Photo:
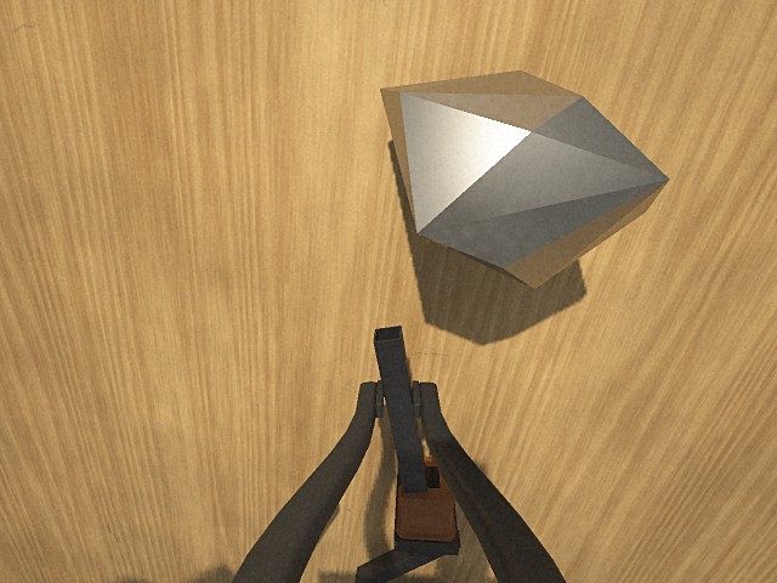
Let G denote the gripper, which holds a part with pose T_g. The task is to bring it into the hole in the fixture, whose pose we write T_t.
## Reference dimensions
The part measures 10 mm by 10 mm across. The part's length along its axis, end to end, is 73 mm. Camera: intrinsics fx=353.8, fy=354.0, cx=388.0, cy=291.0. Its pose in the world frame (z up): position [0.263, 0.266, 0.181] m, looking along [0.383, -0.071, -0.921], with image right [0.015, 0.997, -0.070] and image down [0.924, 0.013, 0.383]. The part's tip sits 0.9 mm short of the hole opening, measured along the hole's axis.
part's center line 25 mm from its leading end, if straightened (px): [416, 437]
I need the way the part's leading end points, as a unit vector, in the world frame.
[0.99, 0.15, 0.00]
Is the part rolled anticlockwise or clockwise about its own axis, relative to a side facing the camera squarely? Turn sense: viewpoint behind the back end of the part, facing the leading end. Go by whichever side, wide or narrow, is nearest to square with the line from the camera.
clockwise
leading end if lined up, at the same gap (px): [426, 475]
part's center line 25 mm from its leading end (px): [407, 437]
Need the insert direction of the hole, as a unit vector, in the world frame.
[1.00, 0.00, 0.00]
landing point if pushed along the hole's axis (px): [415, 483]
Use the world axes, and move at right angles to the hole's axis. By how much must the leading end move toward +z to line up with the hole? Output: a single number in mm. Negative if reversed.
-3.7
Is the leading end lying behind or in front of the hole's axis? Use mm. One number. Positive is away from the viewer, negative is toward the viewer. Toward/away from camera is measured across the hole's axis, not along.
-3.9
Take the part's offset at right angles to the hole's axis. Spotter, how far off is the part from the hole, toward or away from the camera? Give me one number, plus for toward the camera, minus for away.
+3.9 mm
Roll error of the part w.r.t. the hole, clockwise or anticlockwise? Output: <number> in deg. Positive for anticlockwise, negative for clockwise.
+3
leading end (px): [415, 481]
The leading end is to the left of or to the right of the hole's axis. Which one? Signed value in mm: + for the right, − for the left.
-4.8
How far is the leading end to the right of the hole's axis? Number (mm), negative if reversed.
-4.8
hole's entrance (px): [426, 476]
